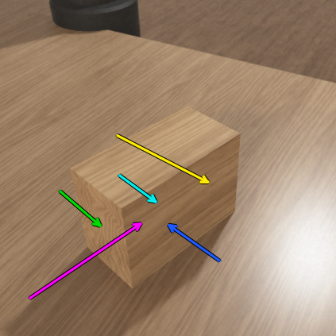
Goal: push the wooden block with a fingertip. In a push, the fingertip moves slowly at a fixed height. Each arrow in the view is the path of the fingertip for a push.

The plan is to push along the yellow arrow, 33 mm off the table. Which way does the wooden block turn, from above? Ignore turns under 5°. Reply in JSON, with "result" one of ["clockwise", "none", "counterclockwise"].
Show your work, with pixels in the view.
The push goes from (117, 135) to (207, 182).
In the view, it goes mostly right.
The center of mass is at (161, 191). Projected to the push's height, it's at (161, 179).
The push's line passes above the center of mass.
Pushing right, above the center of mass, turns it clockwise.
Answer: {"result": "clockwise"}
